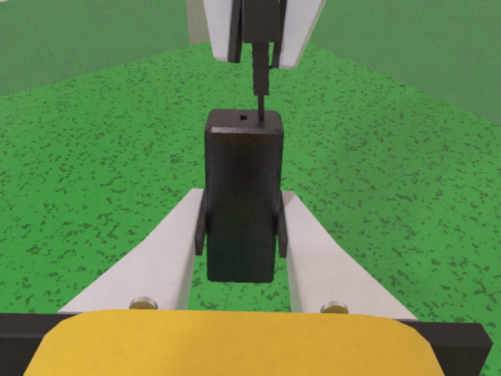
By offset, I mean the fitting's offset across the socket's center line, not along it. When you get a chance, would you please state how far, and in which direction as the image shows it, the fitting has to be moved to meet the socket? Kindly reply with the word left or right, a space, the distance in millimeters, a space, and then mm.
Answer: left 5.0 mm

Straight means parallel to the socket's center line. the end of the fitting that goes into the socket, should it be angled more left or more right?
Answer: left

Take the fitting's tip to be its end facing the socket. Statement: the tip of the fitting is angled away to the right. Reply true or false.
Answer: true

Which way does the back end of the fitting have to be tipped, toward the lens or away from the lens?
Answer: Away from the lens

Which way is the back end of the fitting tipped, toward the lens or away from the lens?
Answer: Toward the lens

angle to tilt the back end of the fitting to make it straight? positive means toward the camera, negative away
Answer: -3°

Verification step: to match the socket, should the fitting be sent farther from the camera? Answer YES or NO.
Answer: YES

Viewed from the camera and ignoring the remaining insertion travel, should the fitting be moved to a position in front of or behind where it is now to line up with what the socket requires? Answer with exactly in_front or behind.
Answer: behind

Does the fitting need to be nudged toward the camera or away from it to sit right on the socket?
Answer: Away from it
